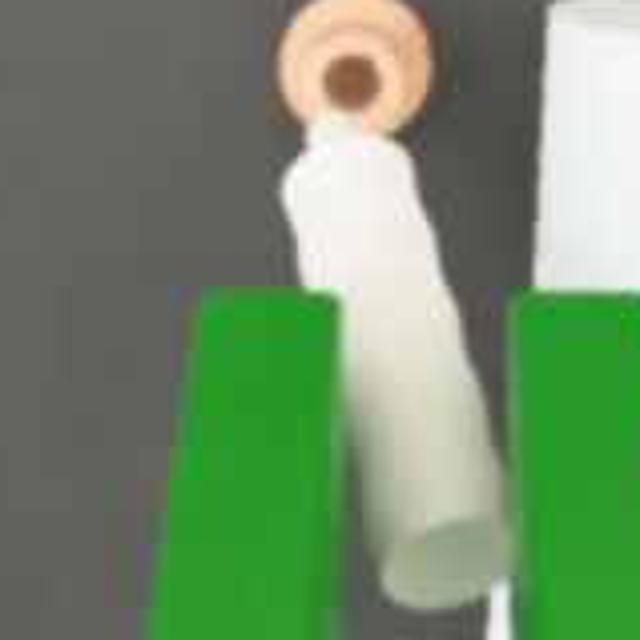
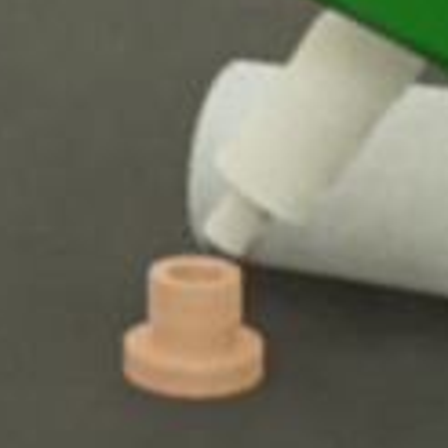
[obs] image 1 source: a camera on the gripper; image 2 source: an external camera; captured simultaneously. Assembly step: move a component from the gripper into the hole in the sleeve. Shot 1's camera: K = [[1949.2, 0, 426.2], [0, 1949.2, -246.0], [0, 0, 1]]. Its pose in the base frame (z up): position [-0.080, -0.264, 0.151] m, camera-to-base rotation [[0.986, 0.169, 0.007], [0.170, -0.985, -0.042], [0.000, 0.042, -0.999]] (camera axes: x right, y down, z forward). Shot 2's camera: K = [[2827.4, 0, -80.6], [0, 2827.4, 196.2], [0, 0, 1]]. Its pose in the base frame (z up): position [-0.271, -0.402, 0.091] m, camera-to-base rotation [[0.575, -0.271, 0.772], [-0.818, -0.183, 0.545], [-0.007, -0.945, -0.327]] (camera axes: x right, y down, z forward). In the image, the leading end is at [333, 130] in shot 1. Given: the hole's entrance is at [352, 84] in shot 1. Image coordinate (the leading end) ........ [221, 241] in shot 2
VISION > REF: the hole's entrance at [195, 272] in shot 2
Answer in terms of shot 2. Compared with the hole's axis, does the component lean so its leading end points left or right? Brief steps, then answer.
Leading end at [221, 241]
20 mm back along its center line: [369, 45]
If it were straight, that would be at [228, 2]
The difference has a component of 143.3 px right
At about 12.75 px/mm, that's 143.3 / 12.75 = 11.2 mm
Its rear end leans asin(11.2 / 20) = 34° that way, so its leading end points left
Answer: Left

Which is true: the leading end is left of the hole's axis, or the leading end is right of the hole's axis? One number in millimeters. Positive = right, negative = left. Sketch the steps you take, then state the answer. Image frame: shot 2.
Leading end at [221, 241], hole at [195, 272]
Gap along the axis ≈ 3.5 mm
Pushed straight in, it lands at [220, 281]
Its miss has a component of 25.0 px right
Scale that way ≈ 12.26 px/mm
Offset = 25.0 / 12.26 = 2.0 mm
Answer: +2.0

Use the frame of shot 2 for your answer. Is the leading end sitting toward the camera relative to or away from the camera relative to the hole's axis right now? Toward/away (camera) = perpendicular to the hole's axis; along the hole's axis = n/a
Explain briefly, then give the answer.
Shot 2: leading end at [221, 241], hole at [195, 272]
Shot 1: leading end at [333, 130], hole at [352, 84]
Let g be the gap along the axis, d the offset away from shot 2's camera, and s the offset to the right in shot 2
s ≈ 2.0 mm
In shot 2 it looks 2.6 mm out along the axis: 0.94 g + 0.35 d = 2.6
In shot 1 it looks -0.8 mm across the axis (right is positive): 0.87 d + 0.49 s = -0.8
Solving: g = 3.5 mm, d = -2.0 mm
Answer: Toward
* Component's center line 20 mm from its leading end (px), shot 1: [394, 351]
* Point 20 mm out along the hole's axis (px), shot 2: [201, 38]
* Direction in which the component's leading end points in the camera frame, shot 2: [-0.56, 0.78, 0.28]
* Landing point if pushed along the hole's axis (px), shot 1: [335, 119]

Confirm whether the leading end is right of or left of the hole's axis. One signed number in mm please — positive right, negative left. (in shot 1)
-1.3

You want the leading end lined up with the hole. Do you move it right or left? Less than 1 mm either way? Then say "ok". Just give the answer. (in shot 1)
Right
